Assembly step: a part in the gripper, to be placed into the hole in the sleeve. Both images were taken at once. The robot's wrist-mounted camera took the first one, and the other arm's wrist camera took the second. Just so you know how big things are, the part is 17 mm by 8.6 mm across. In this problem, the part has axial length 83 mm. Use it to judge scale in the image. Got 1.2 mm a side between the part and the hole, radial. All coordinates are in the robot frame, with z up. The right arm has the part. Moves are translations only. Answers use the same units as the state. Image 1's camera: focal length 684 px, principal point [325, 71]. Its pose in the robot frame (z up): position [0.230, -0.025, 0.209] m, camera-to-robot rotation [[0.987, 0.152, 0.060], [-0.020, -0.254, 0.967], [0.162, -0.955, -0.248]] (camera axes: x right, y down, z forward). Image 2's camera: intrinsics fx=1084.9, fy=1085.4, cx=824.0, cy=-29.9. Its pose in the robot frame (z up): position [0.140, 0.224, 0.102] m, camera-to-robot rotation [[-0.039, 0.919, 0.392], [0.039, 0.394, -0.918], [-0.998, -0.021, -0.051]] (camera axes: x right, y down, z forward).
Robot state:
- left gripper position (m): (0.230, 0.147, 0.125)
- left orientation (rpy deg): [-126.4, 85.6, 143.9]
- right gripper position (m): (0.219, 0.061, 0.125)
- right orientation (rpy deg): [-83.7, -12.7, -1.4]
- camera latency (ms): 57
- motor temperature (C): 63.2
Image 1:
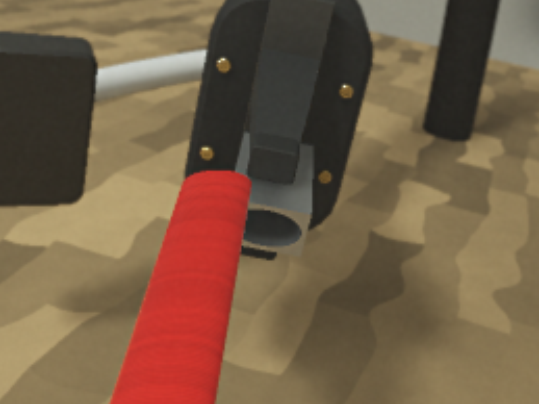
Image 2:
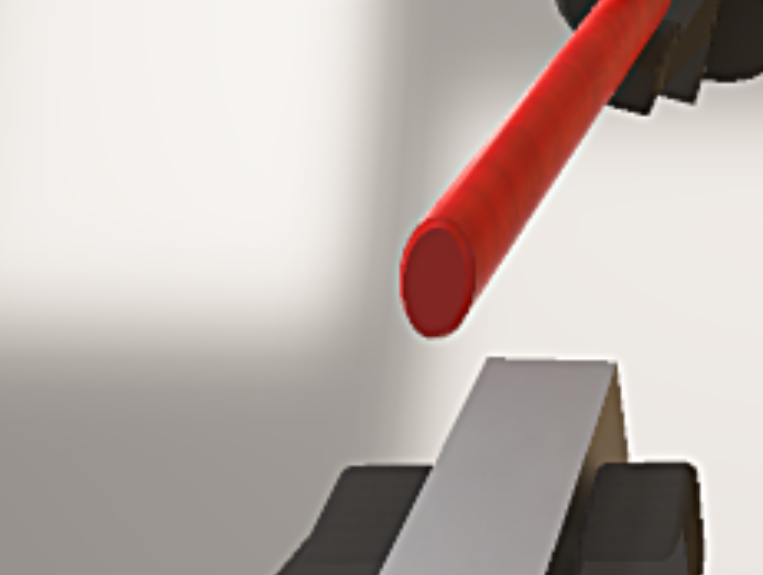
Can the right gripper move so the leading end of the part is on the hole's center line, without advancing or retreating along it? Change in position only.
(0.013, 0.002, -0.015)
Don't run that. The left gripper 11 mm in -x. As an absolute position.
(0.219, 0.147, 0.125)
